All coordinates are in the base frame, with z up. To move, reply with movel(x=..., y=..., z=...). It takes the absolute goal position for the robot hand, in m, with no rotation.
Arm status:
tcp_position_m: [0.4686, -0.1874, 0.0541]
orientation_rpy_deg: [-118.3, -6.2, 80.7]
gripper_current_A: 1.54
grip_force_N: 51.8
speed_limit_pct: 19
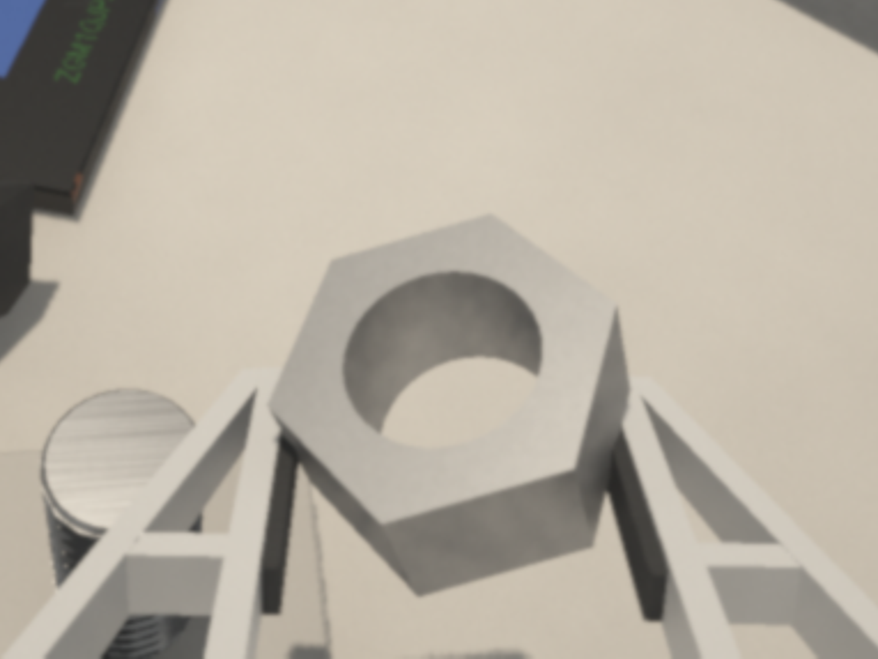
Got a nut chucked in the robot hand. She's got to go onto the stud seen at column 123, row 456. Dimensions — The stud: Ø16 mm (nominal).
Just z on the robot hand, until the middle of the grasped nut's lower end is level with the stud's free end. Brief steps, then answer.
Now at [0.4686, -0.1874, 0.0541]
Move by [0.0000, 0.0000, -0.0142]
x: 0.4686 + 0.0000 = 0.4686
y: -0.1874 + 0.0000 = -0.1874
z: 0.0541 - 0.0142 = 0.0399
So: movel(x=0.4686, y=-0.1874, z=0.0399)
